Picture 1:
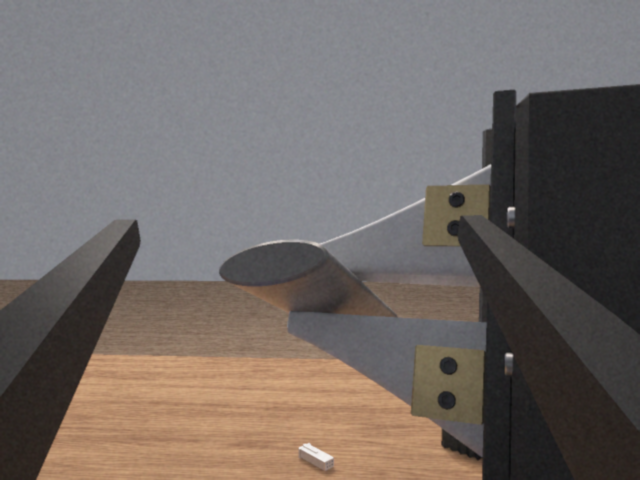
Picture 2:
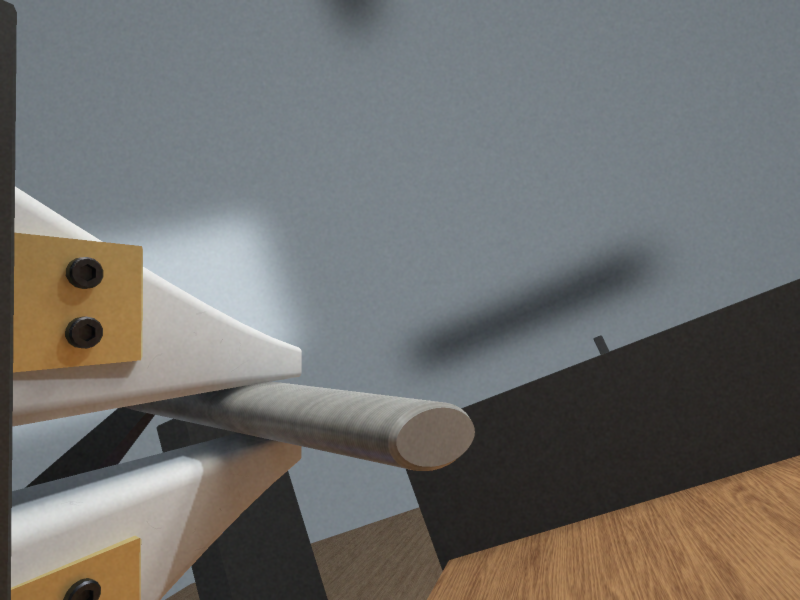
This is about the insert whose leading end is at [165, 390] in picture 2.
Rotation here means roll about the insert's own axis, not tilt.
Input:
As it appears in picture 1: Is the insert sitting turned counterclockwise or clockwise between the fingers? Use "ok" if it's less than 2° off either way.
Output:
Counterclockwise
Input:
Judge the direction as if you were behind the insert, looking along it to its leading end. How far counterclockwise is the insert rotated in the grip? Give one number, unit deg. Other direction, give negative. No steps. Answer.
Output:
-10
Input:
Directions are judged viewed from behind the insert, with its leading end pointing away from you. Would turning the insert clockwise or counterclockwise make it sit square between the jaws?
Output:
Counterclockwise
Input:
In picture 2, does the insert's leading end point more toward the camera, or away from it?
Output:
Away
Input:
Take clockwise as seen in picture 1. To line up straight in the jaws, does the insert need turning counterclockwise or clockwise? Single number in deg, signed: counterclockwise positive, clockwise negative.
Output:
-10
